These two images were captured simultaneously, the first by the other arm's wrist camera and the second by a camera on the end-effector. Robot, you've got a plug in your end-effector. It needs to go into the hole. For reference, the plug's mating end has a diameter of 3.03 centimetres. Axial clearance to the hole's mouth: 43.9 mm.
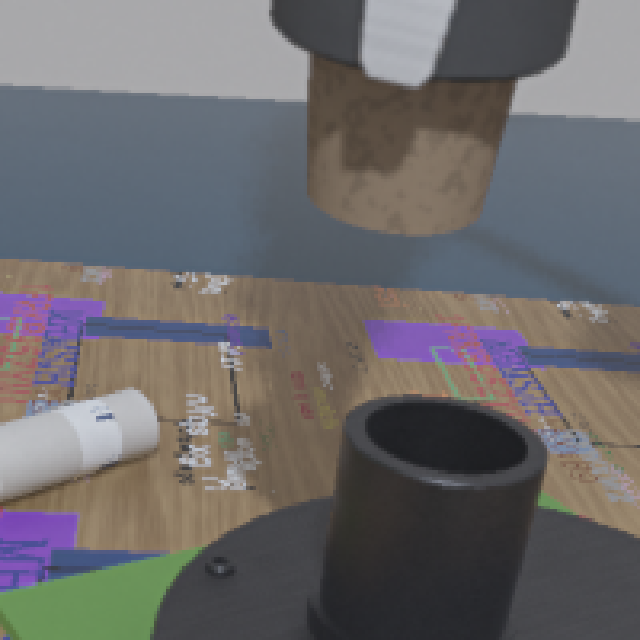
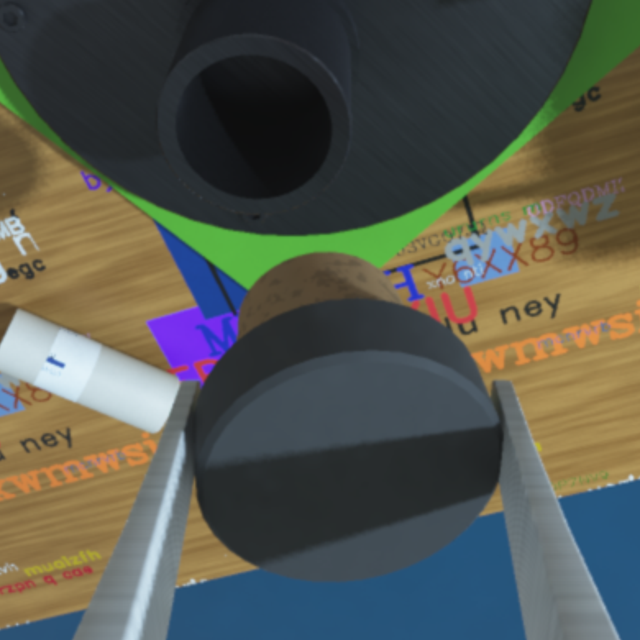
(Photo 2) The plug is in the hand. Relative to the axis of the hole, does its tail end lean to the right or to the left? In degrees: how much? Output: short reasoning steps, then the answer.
Leading end at (320, 322)
30 mm back along its center line: (346, 444)
If it were straight, that would be at (316, 447)
The difference has a component of 29.6 px to the right
At about 7.08 px/mm, that's 29.6 / 7.08 = 4.2 mm
Its tail end leans asin(4.2 / 30) = 8° that way, so its leading end points to the left
Final answer: Right, 8 degrees
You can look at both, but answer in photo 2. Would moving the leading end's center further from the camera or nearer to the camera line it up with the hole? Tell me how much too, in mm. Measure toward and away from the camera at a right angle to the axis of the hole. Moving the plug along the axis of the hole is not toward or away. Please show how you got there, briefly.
Photo 2: leading end at (320, 322), hole at (253, 130)
Photo 1: leading end at (394, 197), hole at (446, 435)
Let g be the gap along the axis, d the offset away from photo 2's camera, and s the offset to the right in photo 2
s ≈ 15.2 mm
In photo 2 it looks 29.0 mm out along the axis: 0.43 g + 0.9 d - 0.08 s = 29.0
In photo 1 it looks 34.8 mm out along the axis: 0.91 g + 0.06 d - 0.4 s = 34.8
Solving: g = 44.1 mm, d = 12.5 mm
Final answer: Nearer, 12.5 mm
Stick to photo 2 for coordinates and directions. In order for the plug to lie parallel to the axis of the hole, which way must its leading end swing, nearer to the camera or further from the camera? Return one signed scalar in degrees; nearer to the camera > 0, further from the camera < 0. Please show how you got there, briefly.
Leading end at (320, 322)
30 mm back along its center line: (346, 444)
If it were straight, that would be at (316, 447)
The difference has a component of 3.8 px nearer to the camera
At about 5.27 px/mm, that's 3.8 / 5.27 = 0.7 mm
Its tail end leans asin(0.7 / 30) = 1° that way, so its leading end points further from the camera
Final answer: 1
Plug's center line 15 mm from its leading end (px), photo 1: (408, 98)
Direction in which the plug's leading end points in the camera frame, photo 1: [-0.08, 0.76, 0.65]
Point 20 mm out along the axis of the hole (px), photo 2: (245, 177)
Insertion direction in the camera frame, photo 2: [0.00, -0.56, 0.83]
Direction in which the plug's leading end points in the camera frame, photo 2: [-0.14, -0.55, 0.82]
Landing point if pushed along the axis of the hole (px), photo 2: (324, 195)
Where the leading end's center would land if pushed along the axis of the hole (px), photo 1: (356, 450)
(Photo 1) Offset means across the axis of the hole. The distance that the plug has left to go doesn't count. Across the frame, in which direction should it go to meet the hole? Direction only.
right
